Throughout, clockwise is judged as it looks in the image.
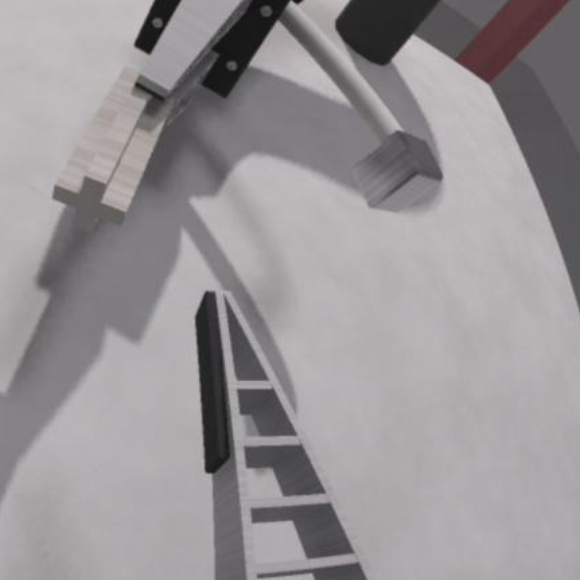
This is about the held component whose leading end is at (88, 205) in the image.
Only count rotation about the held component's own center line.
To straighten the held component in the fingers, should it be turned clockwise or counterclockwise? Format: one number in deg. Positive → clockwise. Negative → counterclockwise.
7

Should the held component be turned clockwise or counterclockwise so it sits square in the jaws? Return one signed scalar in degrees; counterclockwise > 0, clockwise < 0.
-7

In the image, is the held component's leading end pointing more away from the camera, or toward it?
Toward
